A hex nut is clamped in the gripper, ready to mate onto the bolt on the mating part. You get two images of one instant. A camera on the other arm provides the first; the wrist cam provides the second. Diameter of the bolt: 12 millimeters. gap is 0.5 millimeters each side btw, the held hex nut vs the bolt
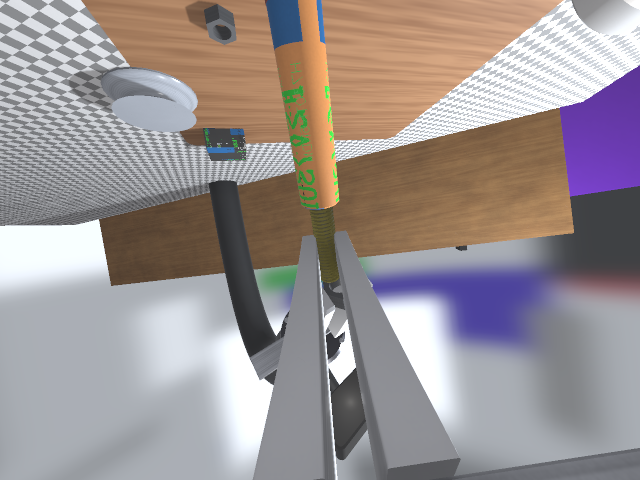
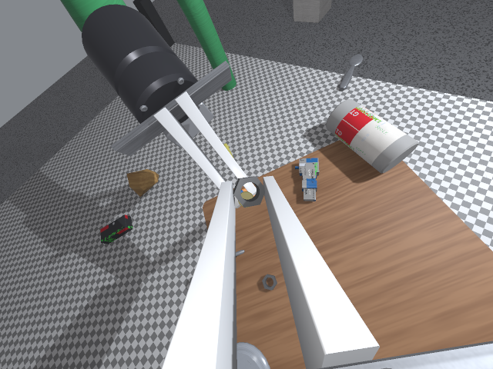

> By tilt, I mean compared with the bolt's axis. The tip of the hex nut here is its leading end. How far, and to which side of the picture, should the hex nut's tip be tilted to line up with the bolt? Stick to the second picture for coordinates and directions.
10° to the right
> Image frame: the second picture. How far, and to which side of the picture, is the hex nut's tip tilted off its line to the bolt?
10° to the left
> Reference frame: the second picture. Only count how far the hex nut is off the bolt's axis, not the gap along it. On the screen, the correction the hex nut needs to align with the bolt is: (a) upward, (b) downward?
(b) downward
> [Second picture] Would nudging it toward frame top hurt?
Yes
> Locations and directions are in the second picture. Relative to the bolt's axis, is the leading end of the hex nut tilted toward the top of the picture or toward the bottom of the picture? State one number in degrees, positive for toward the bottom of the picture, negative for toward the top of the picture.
-6
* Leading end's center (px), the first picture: (339, 283)
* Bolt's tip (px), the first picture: (330, 276)
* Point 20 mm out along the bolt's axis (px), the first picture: (333, 301)
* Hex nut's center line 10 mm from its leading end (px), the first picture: (342, 293)
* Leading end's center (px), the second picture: (247, 190)
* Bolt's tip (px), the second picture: (245, 199)
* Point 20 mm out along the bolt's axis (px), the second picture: (245, 200)
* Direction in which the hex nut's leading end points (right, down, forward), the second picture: [-0.20, -0.06, 0.98]
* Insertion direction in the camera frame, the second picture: [-0.03, 0.04, 1.00]
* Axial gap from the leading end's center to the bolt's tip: 2.2 mm
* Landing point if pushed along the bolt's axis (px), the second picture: (247, 190)
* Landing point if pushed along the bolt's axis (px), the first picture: (339, 280)
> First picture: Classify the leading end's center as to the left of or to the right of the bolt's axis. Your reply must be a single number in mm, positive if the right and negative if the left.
5.1
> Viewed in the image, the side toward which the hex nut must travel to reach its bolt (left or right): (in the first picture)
Left
